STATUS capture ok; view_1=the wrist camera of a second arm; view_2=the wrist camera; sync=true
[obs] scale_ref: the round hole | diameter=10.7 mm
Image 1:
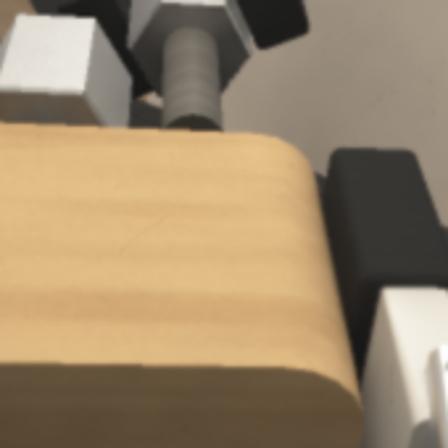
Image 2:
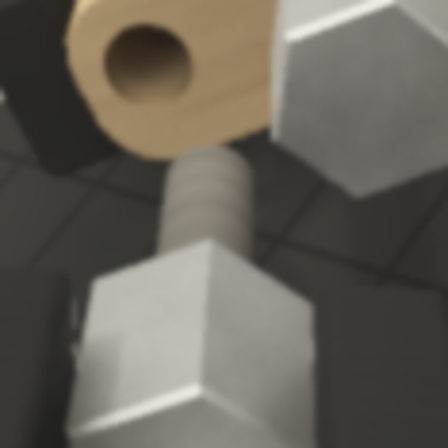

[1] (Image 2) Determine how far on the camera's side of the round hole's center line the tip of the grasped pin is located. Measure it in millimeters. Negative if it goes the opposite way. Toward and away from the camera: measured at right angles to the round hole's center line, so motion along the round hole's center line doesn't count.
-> -1.8
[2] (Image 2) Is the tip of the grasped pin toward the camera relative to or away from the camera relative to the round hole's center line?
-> away
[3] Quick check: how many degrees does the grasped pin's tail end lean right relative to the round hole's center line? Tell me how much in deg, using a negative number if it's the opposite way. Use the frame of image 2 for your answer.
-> 0
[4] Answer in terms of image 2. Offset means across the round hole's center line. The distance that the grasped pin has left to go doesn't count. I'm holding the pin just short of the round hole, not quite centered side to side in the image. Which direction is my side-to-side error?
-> Rightward.
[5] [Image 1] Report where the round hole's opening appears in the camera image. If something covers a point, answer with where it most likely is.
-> [246, 199]
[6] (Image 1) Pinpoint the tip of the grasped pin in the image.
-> [192, 141]
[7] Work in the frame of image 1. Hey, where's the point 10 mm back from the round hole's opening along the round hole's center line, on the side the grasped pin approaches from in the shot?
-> [242, 158]
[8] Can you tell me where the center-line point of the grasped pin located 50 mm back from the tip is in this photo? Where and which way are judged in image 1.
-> [189, 4]
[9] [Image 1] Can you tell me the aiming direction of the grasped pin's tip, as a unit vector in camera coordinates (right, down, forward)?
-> [0.07, 0.58, -0.81]
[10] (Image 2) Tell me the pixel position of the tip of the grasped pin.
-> [211, 185]
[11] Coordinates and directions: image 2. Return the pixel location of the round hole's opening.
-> [148, 66]
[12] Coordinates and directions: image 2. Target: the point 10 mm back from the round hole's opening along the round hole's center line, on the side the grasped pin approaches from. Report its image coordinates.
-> [142, 102]
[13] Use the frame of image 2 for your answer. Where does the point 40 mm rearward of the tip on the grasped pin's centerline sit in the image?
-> [193, 408]
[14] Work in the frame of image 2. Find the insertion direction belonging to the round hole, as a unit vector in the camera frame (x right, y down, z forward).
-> [-0.08, -0.59, 0.80]
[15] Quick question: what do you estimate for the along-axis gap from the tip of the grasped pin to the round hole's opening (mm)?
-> 23.8 mm
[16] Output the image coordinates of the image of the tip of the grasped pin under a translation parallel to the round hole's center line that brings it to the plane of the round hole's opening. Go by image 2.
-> [218, 92]
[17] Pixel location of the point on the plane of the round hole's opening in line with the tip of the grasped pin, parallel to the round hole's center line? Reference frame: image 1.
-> [195, 235]
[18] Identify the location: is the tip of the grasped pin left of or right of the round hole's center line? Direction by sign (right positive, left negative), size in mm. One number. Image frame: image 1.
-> -7.1
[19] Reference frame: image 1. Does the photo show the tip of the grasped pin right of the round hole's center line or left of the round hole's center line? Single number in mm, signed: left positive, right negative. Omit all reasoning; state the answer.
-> 7.1
